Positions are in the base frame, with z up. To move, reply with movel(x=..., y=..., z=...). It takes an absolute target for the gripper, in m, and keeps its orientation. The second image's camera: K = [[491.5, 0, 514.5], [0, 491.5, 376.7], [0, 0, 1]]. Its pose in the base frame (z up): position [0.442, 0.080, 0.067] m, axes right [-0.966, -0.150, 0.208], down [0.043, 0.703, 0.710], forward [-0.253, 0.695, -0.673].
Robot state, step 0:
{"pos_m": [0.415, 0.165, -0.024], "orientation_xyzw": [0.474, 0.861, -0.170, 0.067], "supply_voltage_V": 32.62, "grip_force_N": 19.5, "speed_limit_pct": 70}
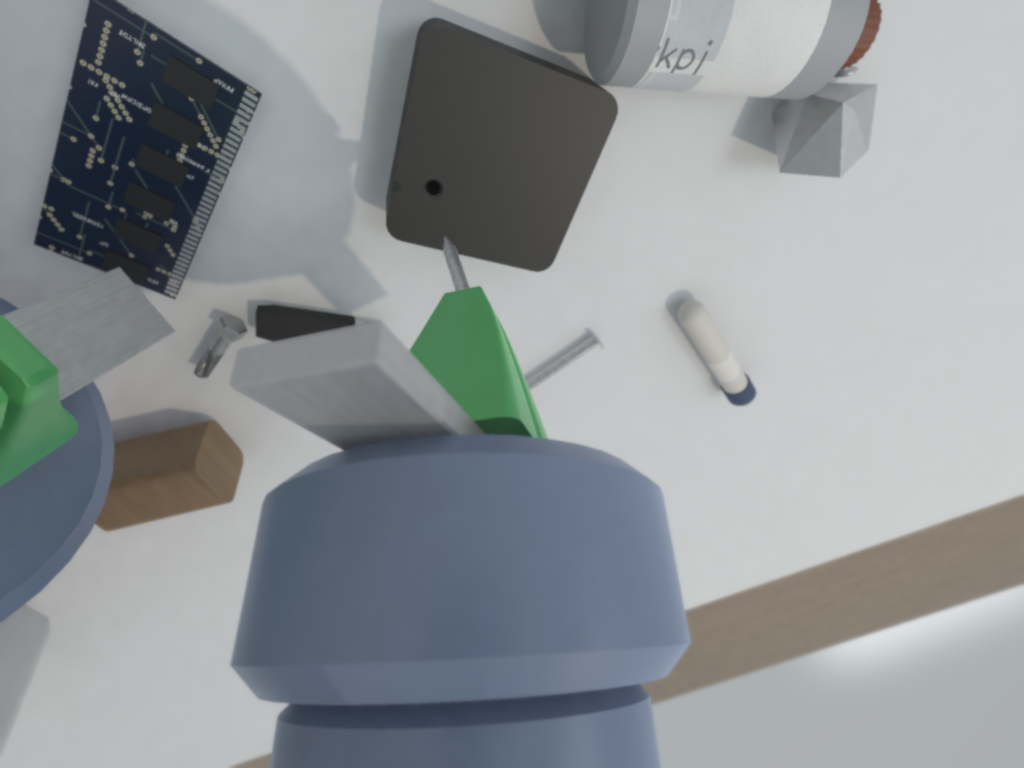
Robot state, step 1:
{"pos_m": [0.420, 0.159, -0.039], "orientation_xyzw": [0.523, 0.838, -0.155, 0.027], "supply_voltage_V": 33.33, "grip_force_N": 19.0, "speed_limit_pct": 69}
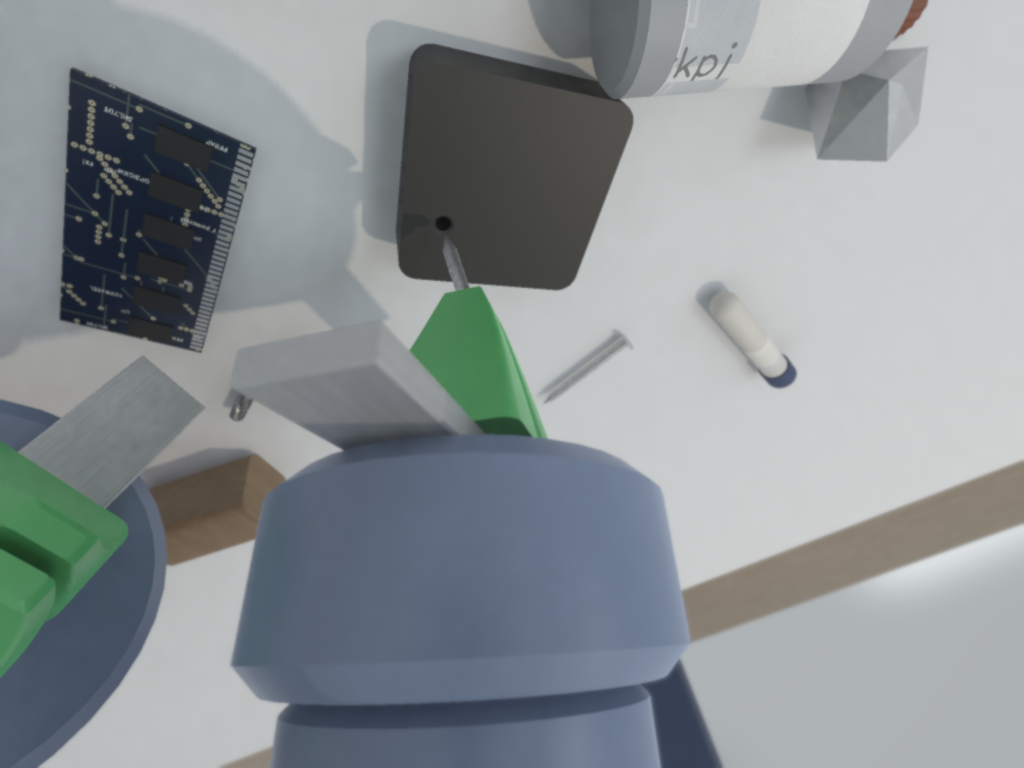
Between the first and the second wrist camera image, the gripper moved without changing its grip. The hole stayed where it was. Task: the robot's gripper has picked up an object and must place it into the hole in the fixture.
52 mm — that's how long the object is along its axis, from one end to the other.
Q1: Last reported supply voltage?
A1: 33.33 V
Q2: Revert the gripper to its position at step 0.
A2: movel(x=0.415, y=0.165, z=-0.024)
